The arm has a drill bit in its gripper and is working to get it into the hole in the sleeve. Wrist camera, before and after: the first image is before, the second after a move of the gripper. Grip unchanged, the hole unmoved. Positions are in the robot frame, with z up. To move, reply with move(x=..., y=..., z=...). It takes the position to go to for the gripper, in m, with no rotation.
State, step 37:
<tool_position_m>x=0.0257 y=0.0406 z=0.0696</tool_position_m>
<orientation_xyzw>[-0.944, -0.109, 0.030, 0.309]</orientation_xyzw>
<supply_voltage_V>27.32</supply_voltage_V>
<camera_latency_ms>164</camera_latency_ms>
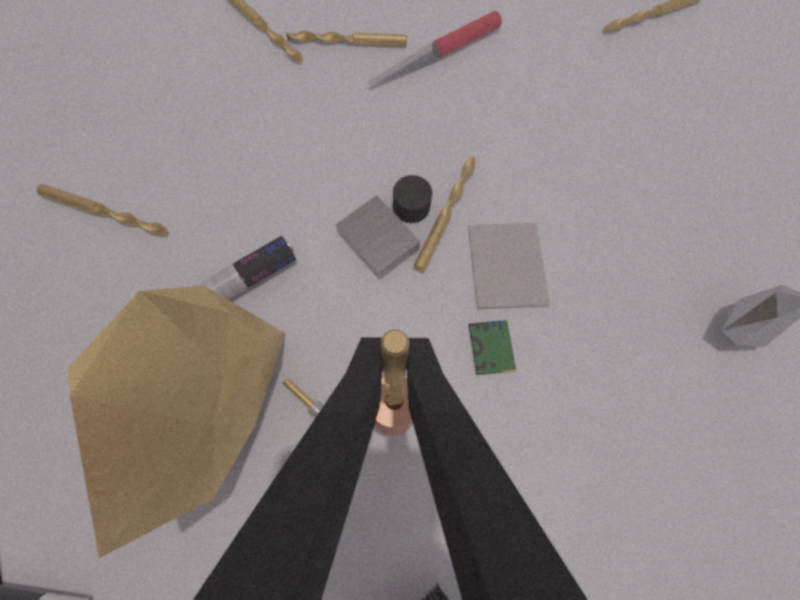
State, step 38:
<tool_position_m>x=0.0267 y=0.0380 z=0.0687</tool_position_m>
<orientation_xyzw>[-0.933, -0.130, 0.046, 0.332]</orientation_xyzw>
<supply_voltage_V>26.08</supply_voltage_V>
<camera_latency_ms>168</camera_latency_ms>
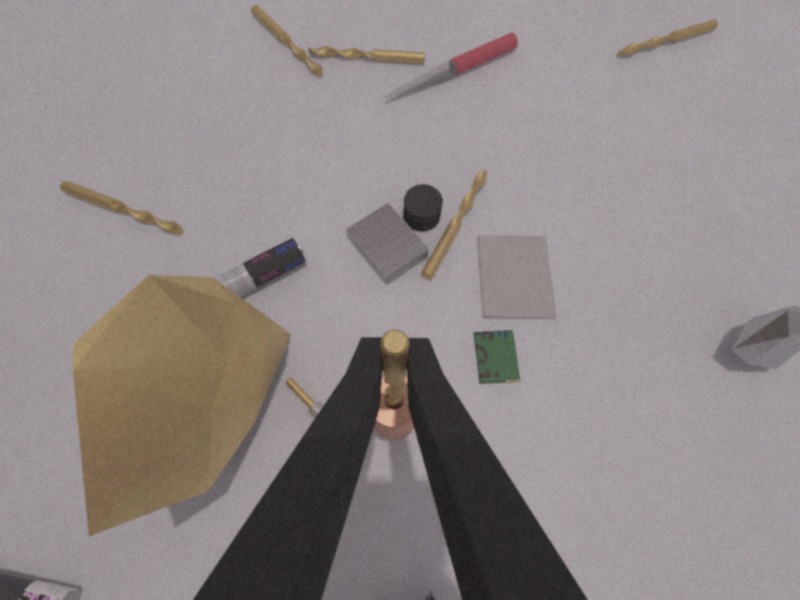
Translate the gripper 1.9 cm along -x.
move(x=0.0077, y=0.0380, z=0.0687)

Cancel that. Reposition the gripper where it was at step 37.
move(x=0.0257, y=0.0406, z=0.0696)
